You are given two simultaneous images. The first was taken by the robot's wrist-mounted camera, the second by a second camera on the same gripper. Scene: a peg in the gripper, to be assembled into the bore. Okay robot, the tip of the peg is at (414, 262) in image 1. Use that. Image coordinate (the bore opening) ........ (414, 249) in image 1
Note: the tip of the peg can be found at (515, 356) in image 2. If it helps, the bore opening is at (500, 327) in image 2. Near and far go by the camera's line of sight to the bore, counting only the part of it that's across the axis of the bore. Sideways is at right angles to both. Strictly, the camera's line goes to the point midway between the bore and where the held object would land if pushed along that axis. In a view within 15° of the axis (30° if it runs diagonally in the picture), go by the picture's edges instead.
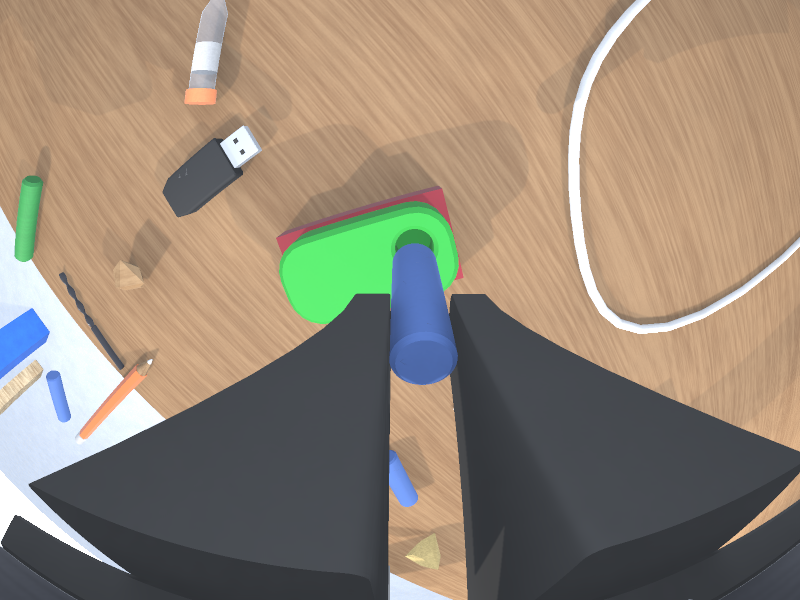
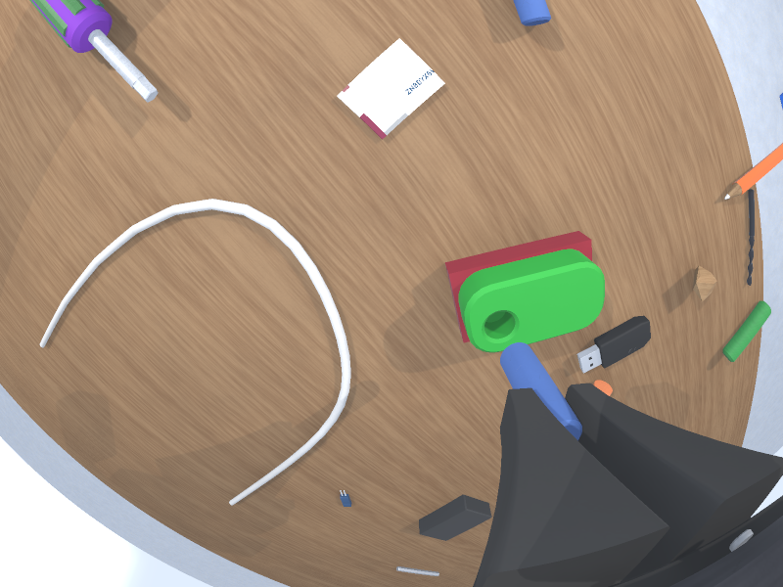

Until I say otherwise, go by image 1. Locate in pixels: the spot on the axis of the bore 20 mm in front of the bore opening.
(418, 268)

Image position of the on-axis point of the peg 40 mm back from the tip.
(423, 354)

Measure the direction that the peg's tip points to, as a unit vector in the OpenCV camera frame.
[0.00, -0.51, 0.86]

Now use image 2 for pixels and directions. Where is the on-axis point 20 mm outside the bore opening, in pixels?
(515, 359)

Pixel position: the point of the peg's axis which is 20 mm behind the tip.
(535, 389)

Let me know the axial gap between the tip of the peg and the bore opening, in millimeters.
17 mm

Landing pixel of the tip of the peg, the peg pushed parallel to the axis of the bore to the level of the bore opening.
(502, 329)

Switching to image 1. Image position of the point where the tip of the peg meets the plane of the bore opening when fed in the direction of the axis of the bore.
(411, 246)

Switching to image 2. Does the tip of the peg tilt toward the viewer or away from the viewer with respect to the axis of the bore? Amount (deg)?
Away, 6 degrees

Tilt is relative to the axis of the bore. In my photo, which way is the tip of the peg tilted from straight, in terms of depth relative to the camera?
Away from the camera

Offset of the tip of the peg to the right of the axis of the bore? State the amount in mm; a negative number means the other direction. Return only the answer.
0

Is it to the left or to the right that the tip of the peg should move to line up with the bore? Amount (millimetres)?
0 mm

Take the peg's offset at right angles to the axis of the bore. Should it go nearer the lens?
Yes

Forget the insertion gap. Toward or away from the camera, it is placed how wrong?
Too far away from the camera

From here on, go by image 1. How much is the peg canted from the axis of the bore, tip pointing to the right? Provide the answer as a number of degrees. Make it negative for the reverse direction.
0

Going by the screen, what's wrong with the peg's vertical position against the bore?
It's high

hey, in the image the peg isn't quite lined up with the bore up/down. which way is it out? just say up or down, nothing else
up
